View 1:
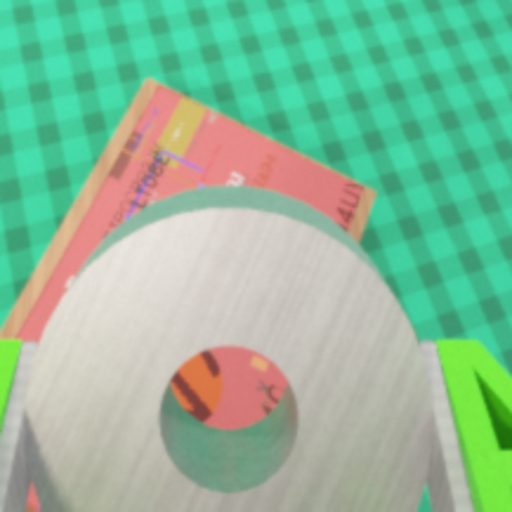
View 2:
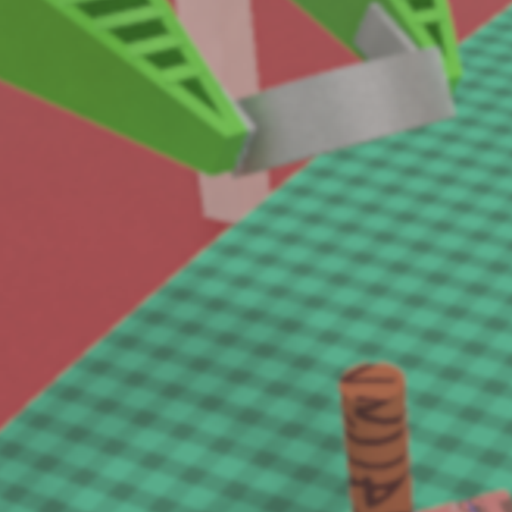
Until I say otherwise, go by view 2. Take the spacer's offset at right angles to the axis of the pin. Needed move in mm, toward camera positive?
2.7 mm

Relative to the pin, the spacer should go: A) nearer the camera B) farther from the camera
A

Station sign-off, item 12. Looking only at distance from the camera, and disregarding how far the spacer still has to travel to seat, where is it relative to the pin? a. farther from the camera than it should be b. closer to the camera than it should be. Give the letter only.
a

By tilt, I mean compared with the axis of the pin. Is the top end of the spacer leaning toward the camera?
No

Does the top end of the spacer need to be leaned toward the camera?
Yes

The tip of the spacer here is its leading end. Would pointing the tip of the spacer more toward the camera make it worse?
Yes

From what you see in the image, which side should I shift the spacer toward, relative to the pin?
The right

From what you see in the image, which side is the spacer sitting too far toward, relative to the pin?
The left

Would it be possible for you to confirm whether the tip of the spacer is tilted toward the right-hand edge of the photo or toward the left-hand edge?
It is tilted toward the right-hand edge.

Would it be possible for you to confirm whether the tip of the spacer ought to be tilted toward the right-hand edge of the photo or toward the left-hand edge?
It ought to be tilted toward the left-hand edge.
